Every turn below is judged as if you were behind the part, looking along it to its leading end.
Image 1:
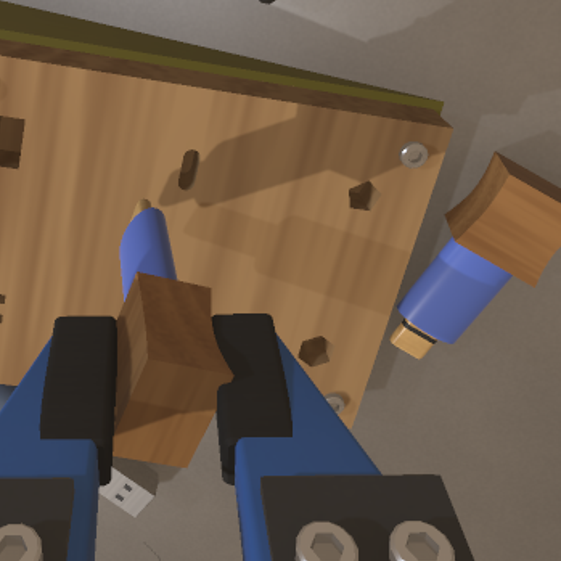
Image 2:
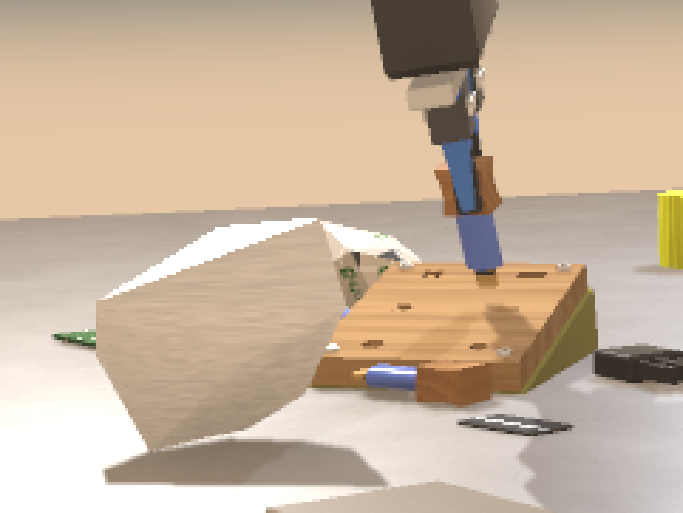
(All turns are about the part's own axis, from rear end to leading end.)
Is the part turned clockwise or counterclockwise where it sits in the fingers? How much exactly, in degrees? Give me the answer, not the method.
Clockwise, 21°
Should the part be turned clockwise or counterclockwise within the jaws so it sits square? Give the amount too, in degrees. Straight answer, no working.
Counterclockwise, 21°
